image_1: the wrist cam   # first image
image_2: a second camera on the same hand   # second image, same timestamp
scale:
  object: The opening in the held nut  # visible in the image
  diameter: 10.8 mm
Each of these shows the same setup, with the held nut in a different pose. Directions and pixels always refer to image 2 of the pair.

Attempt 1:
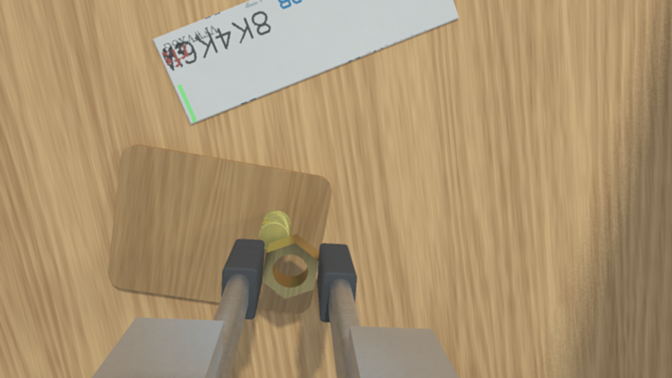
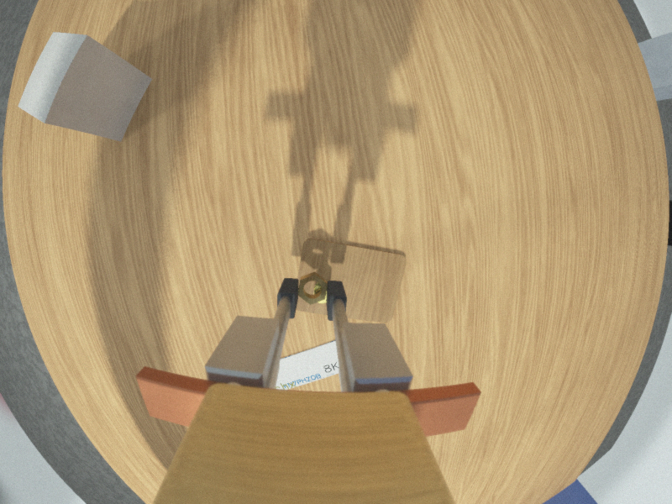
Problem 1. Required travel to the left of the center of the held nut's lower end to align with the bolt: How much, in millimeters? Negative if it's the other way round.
-5.7
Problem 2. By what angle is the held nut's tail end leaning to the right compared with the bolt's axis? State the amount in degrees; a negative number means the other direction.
2
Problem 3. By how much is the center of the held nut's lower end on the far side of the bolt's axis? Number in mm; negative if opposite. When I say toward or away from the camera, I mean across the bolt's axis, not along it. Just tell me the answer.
-7.2
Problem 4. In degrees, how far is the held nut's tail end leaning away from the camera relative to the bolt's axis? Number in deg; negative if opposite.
-3
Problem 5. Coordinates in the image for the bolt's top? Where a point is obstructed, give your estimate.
(321,296)
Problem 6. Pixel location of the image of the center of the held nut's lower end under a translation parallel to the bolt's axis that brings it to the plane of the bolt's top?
(312,285)

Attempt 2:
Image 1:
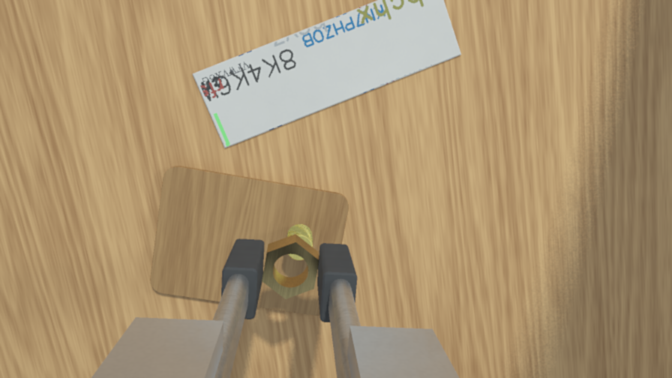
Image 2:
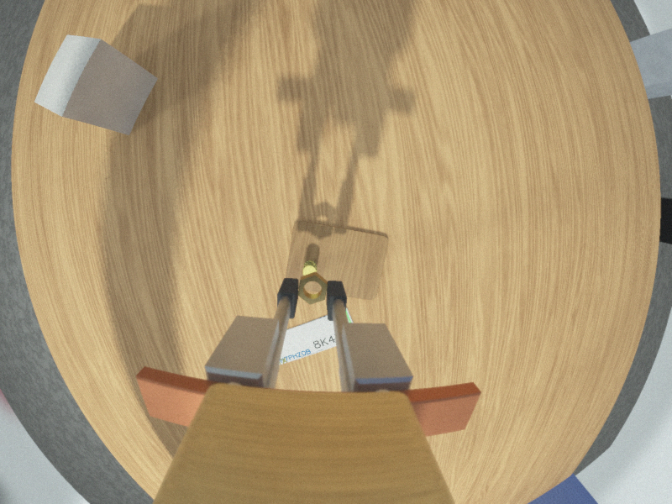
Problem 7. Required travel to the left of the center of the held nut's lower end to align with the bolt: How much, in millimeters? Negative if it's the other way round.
2.9
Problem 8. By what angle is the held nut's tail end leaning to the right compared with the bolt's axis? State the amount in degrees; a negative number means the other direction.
-1
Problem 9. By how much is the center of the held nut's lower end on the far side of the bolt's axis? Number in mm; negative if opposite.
2.4
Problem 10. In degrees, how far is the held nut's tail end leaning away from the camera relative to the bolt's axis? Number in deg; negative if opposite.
-1
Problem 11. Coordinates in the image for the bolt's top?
(309,272)
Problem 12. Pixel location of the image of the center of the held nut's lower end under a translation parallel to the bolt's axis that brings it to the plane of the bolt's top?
(313,275)
